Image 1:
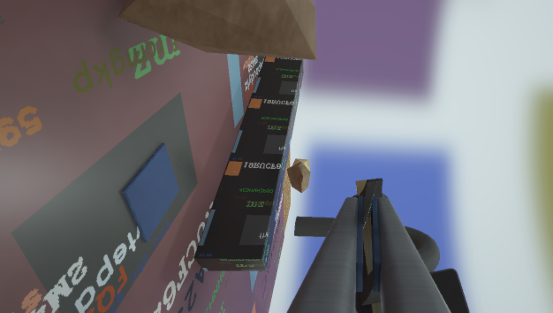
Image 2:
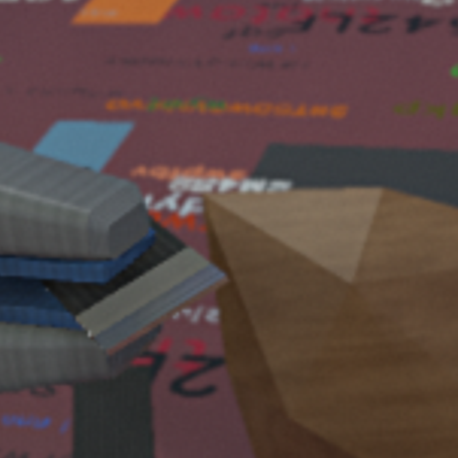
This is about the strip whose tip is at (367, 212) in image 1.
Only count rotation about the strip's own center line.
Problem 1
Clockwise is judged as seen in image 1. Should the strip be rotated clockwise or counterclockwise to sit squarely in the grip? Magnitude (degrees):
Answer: Counterclockwise, 18.6°
